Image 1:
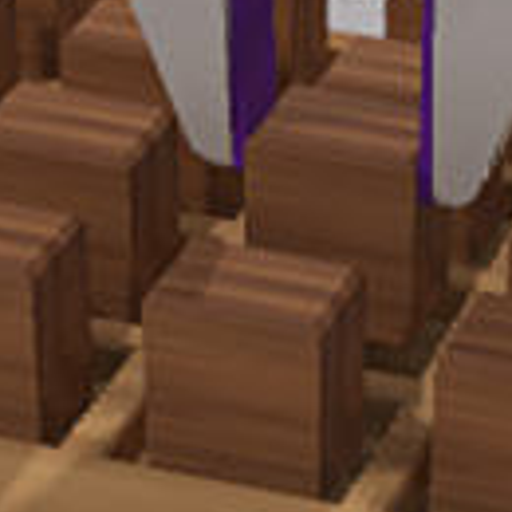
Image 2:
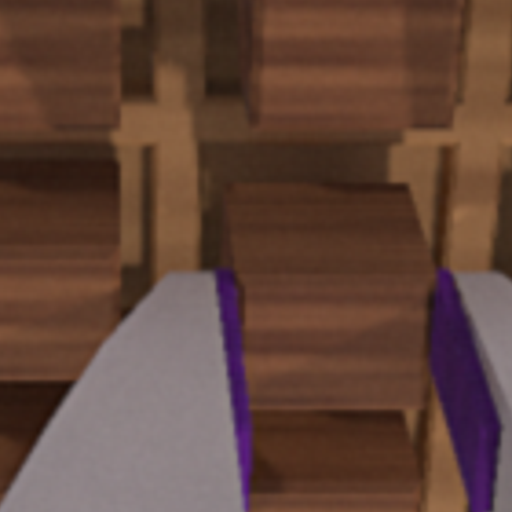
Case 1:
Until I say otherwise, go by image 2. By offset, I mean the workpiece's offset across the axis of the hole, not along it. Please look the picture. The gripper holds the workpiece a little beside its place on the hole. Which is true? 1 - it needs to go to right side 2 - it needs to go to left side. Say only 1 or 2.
1
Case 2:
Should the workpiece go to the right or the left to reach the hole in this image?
The right
